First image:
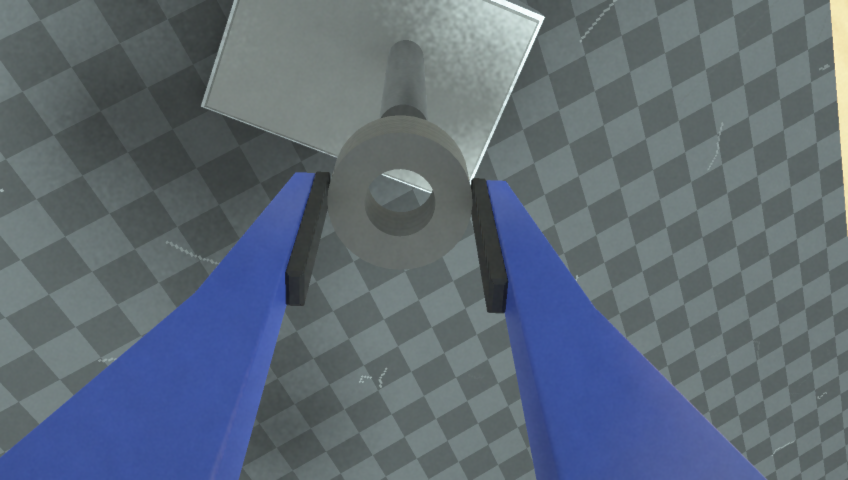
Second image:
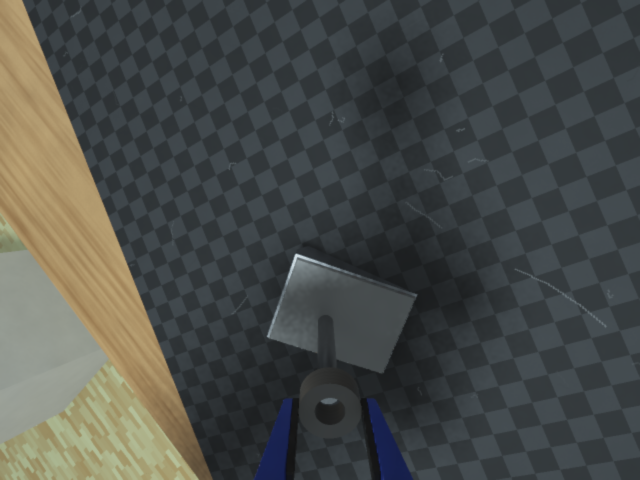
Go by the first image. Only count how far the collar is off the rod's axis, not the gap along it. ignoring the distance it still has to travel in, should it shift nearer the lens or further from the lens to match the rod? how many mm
nearer the lens, 6.0 mm

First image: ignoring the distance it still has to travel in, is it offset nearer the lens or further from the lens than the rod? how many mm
further from the lens, 6.0 mm

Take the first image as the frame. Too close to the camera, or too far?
Too far.
